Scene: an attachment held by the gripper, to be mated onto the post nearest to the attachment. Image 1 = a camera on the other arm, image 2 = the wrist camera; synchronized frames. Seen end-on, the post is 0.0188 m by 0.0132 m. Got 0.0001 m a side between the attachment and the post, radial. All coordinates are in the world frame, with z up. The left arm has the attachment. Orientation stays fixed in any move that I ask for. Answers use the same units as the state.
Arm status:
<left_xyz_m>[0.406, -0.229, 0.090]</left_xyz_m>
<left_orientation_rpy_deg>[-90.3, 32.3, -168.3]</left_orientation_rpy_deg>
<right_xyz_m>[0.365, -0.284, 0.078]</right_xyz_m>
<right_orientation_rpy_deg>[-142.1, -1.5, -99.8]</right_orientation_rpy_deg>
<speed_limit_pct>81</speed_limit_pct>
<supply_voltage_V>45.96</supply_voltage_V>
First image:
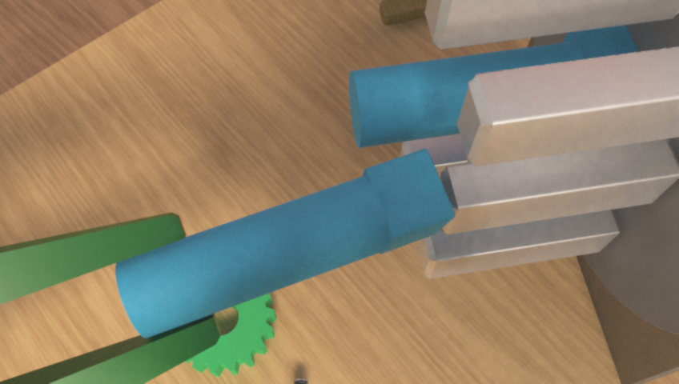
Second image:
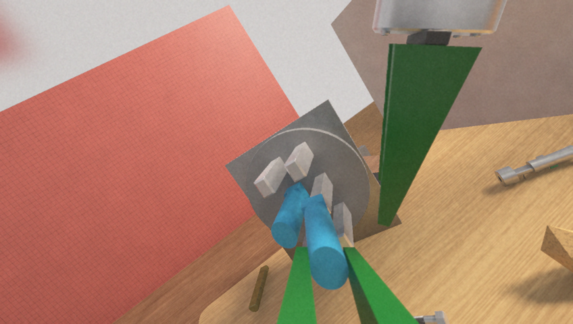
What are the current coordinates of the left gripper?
[0.406, -0.229, 0.090]
